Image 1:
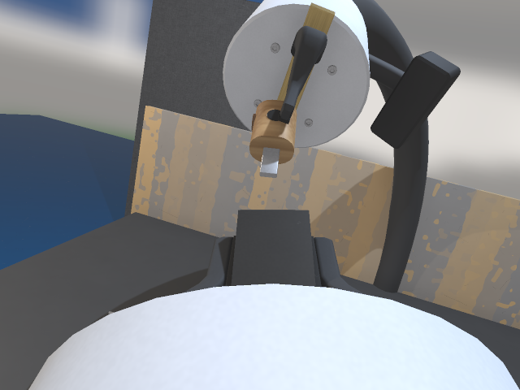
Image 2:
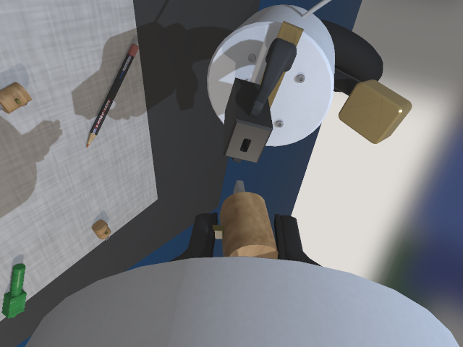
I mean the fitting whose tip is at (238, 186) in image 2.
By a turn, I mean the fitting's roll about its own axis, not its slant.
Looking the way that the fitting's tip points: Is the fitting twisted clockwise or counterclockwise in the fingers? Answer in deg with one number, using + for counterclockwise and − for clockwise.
-13
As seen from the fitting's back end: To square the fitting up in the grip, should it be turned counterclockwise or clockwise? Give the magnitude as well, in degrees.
13° counterclockwise
